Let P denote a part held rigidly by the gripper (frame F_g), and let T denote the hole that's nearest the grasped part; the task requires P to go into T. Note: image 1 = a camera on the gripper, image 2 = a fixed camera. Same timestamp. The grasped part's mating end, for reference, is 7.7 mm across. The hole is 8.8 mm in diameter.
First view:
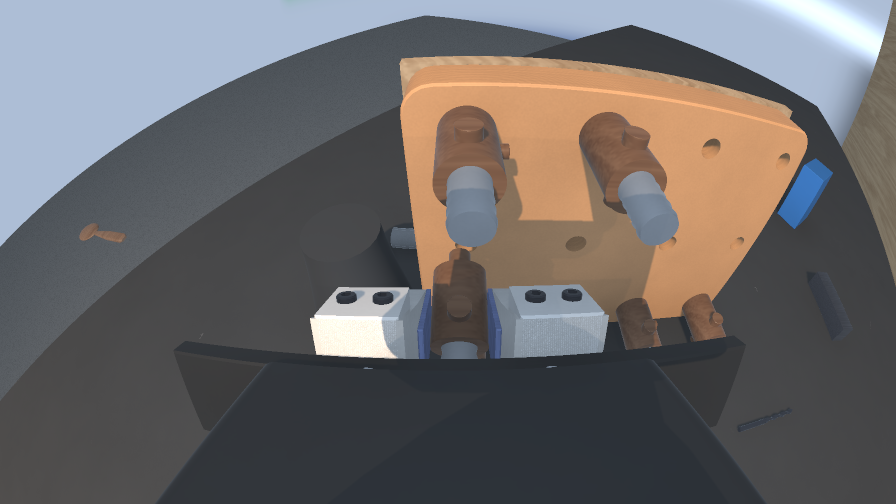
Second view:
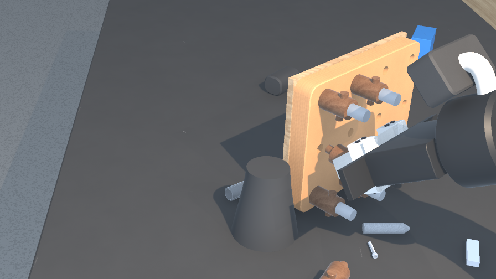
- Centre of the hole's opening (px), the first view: (466, 244)
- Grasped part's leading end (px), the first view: (459, 254)
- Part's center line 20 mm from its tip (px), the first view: (459, 303)
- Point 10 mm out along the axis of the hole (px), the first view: (466, 264)
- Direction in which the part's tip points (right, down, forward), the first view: [0.02, -0.81, 0.59]
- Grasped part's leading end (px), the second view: (327, 148)
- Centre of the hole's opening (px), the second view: (319, 148)
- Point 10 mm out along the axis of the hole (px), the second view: (328, 153)
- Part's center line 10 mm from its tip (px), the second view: (336, 154)
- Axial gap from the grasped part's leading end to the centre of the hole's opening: 10.3 mm
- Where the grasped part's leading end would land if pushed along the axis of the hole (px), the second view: (318, 144)
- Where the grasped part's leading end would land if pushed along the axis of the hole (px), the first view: (459, 234)
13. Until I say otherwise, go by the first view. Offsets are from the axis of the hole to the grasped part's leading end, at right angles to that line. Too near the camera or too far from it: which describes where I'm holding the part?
Too near the camera.
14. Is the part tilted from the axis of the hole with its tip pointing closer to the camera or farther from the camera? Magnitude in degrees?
7 degrees closer
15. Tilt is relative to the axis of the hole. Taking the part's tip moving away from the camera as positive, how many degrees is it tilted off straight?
-7°
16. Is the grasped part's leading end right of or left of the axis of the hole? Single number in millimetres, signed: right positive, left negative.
-2.6
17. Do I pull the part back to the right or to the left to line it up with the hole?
right
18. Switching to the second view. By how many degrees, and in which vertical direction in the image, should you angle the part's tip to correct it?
6° down
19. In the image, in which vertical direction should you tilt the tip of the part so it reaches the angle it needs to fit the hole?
Down
